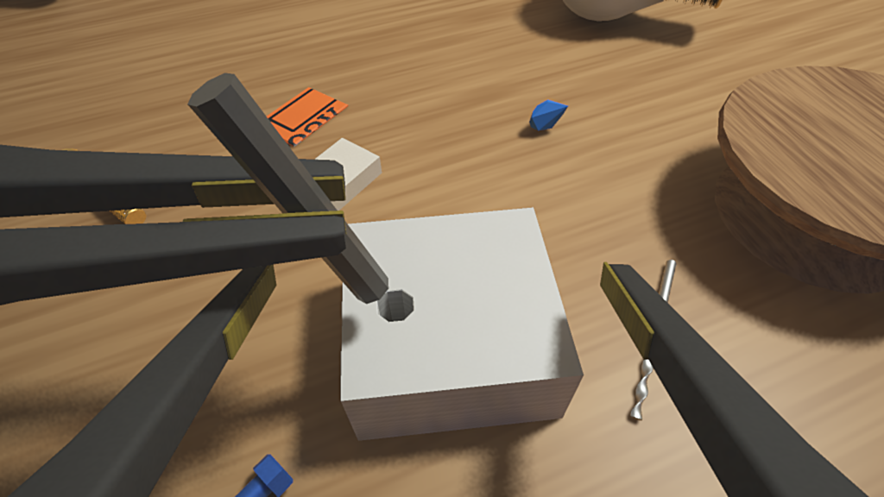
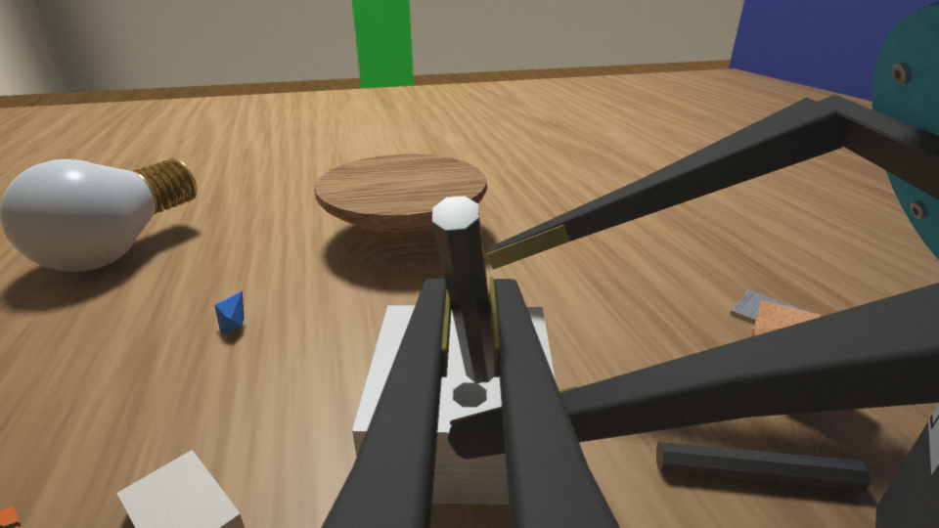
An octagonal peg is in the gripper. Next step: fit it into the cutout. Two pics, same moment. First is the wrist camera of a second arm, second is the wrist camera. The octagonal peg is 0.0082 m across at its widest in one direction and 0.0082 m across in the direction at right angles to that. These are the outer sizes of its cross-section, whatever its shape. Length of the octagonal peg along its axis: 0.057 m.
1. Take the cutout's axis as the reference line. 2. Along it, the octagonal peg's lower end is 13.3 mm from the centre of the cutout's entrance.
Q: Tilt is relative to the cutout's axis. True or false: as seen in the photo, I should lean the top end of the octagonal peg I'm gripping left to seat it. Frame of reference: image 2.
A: False
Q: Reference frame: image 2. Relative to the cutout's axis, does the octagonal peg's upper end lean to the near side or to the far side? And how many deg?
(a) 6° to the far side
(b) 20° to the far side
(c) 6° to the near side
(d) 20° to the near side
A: d
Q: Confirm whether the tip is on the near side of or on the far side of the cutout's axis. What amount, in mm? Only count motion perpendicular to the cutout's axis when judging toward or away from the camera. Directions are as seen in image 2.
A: near side, 4.4 mm
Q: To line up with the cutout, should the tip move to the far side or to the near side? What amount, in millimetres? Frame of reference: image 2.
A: far side, 4.4 mm
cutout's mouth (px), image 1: [395, 305]
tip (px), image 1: [372, 288]
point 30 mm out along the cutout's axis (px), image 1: [383, 231]
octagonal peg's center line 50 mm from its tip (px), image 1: [238, 123]
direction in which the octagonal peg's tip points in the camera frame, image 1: [0.37, 0.62, 0.70]
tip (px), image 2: [481, 368]
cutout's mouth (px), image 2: [470, 394]
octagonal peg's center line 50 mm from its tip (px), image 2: [459, 238]
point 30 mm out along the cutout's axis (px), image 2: [469, 306]
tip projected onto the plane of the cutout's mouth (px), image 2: [481, 405]
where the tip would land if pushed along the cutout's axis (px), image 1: [379, 317]
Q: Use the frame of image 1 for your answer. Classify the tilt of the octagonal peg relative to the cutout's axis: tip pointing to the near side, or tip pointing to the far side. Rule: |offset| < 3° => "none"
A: near side
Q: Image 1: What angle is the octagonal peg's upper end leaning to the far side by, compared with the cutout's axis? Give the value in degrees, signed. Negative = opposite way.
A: 8
